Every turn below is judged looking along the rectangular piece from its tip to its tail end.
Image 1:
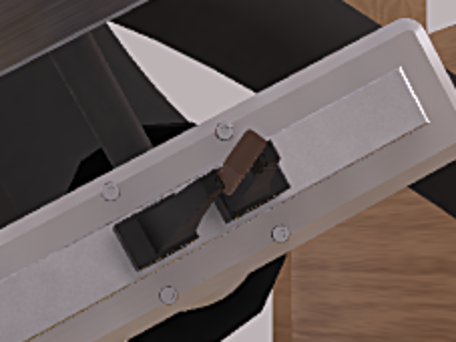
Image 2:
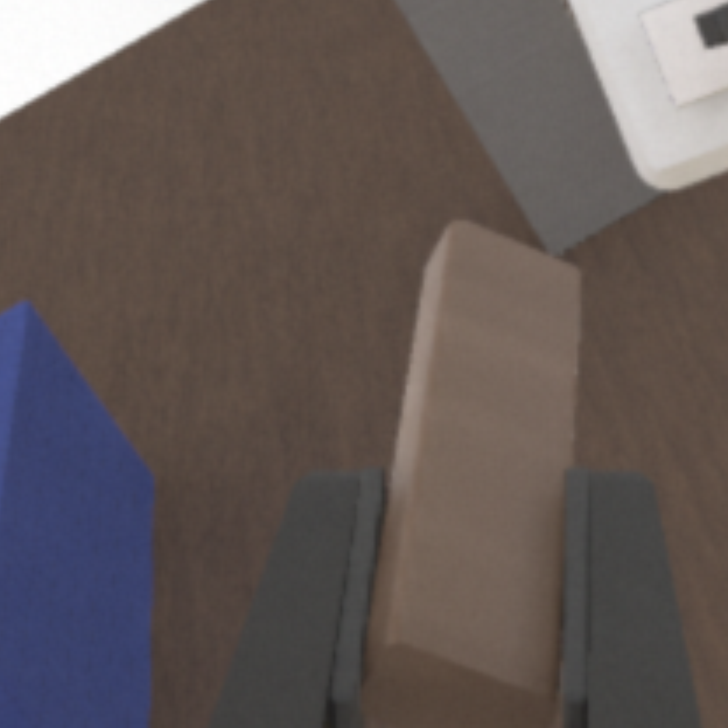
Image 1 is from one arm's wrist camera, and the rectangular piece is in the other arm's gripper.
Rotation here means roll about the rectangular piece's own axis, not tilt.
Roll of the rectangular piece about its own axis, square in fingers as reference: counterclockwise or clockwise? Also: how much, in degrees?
26 degrees counterclockwise

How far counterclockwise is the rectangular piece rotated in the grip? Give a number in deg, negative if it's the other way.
26
